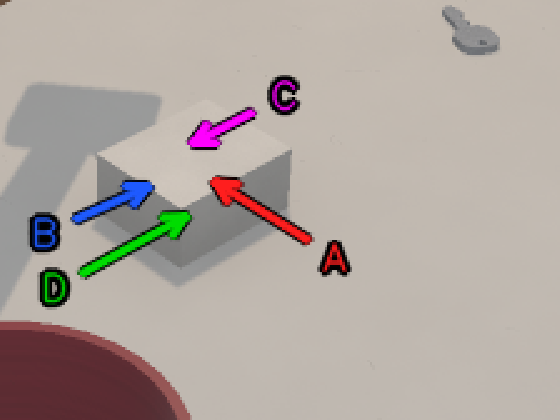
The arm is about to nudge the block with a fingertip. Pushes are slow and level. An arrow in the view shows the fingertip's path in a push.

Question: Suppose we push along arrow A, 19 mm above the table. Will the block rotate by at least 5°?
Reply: No
